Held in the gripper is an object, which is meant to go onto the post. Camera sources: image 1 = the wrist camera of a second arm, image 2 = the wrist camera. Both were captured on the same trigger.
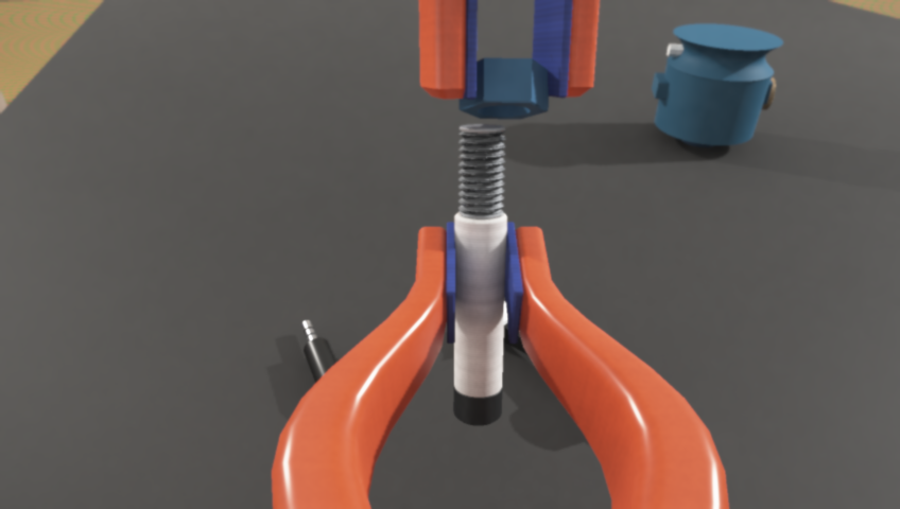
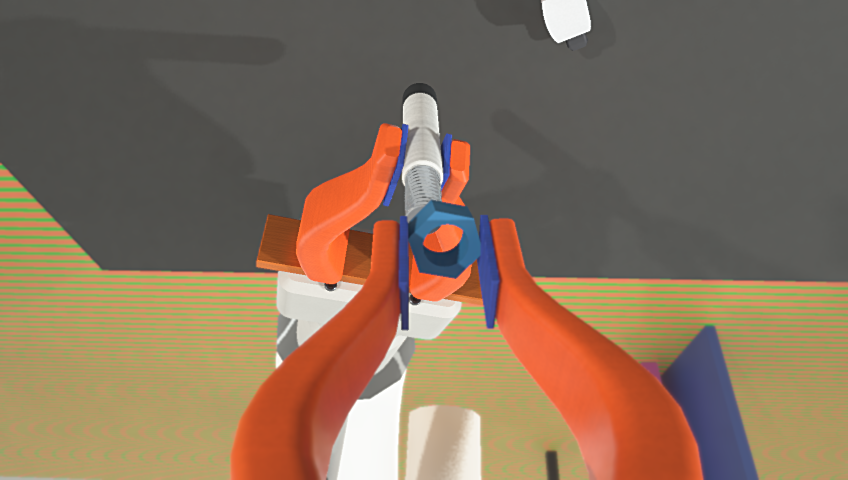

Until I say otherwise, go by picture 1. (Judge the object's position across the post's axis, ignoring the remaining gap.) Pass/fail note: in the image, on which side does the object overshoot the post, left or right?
Right

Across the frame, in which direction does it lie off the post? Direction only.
right

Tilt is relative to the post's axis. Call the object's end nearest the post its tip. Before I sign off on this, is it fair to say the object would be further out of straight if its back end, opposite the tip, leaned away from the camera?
Yes
